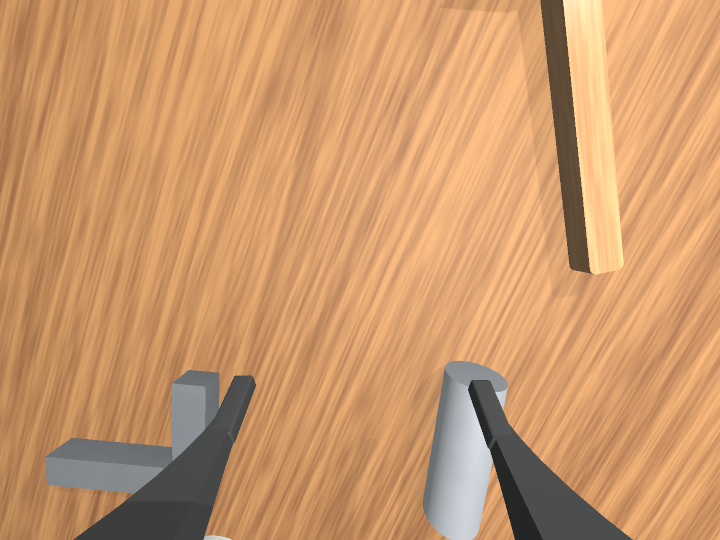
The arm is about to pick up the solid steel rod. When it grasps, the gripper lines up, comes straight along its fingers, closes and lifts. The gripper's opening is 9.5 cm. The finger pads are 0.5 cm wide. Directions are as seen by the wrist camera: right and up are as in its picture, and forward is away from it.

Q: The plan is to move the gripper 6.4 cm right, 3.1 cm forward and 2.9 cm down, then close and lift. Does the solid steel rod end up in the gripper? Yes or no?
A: No

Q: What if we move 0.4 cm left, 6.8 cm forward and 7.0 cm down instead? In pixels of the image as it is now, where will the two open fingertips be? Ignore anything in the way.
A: [287, 441] and [423, 444]

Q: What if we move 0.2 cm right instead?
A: [260, 380] and [473, 384]

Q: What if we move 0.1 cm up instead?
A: [255, 377] and [468, 381]

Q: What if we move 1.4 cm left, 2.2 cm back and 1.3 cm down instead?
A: [194, 439] and [454, 445]

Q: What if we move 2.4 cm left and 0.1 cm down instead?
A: [201, 381] and [414, 385]

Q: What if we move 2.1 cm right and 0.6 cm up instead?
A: [302, 366] and [516, 370]
